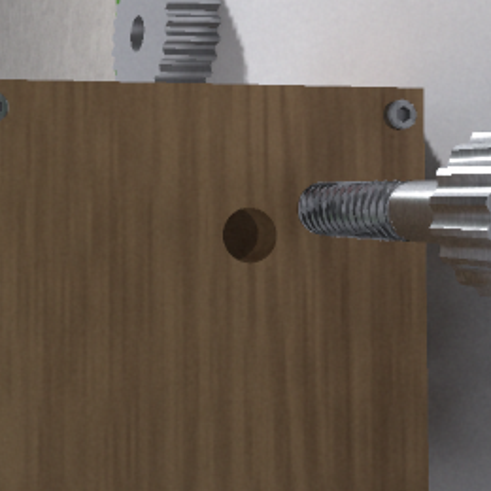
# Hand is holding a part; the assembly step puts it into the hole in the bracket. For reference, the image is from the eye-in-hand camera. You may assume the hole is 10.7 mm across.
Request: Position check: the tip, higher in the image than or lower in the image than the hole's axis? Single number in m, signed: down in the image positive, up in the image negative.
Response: -0.006
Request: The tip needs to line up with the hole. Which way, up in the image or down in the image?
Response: down
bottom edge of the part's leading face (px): (318, 234)
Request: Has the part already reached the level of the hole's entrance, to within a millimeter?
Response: no
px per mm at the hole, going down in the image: 5.2
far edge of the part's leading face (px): (342, 210)
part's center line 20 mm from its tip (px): (409, 211)
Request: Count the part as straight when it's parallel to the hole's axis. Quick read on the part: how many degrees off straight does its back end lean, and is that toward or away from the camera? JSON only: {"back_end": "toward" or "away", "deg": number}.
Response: {"back_end": "away", "deg": 5.6}
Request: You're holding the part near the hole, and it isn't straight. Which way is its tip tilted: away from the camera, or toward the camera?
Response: toward
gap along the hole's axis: 0.007 m
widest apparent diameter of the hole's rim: 56 px
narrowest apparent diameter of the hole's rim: 53 px
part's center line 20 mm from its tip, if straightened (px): (398, 210)
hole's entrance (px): (249, 235)
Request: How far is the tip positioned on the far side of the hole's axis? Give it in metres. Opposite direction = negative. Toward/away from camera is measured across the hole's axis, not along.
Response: 0.009
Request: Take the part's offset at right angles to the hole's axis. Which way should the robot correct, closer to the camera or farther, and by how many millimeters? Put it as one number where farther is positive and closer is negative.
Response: -9 mm
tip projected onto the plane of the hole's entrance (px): (297, 208)
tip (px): (319, 208)
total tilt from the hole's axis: 5.6 deg
